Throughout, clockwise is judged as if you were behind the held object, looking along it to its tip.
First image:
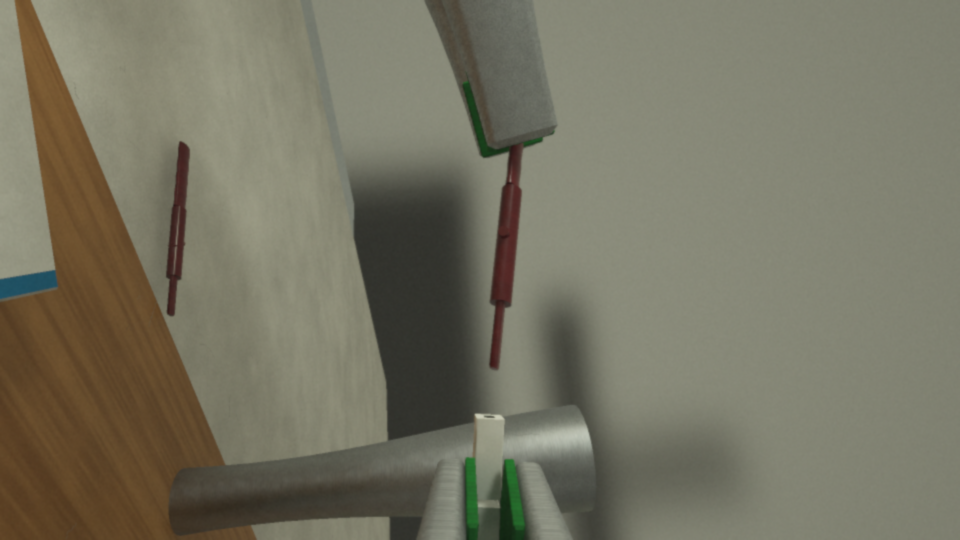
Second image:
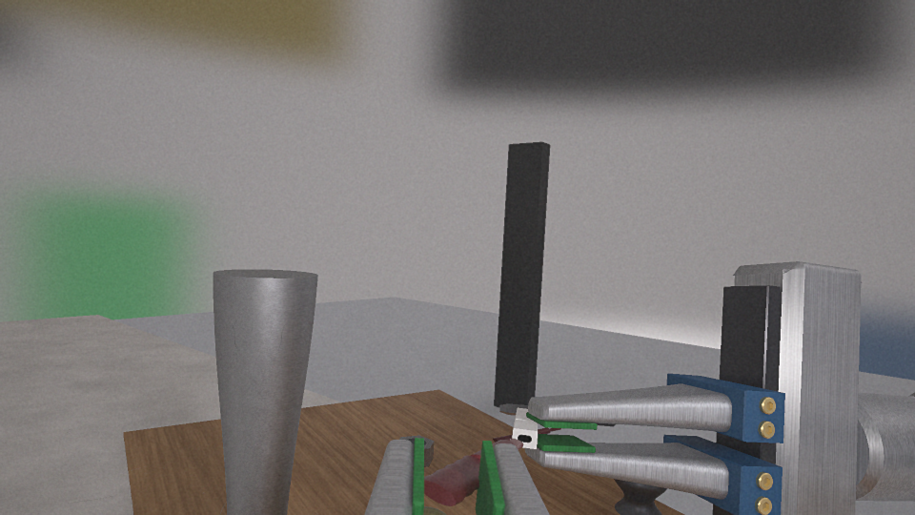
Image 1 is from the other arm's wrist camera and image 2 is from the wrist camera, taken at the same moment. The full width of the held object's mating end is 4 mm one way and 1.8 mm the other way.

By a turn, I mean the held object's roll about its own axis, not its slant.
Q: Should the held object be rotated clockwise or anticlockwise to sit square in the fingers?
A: Anticlockwise
